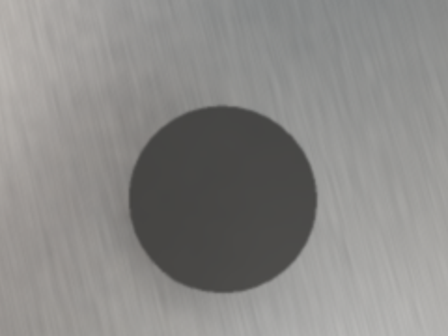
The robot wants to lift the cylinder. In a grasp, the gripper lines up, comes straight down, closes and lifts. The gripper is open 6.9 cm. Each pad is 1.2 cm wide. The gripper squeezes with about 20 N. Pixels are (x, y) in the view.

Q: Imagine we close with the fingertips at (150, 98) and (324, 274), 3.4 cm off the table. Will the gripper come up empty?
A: No.
